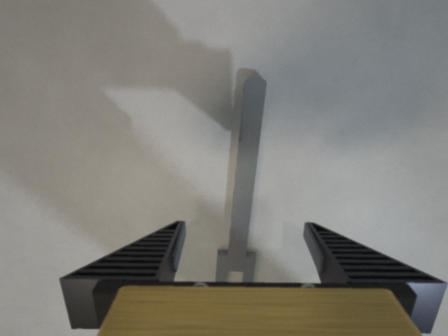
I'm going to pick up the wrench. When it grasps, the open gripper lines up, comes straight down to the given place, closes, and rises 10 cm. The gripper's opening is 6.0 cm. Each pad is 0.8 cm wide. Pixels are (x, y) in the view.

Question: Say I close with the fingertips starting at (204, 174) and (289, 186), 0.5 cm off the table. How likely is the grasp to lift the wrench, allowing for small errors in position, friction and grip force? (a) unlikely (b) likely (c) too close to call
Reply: b
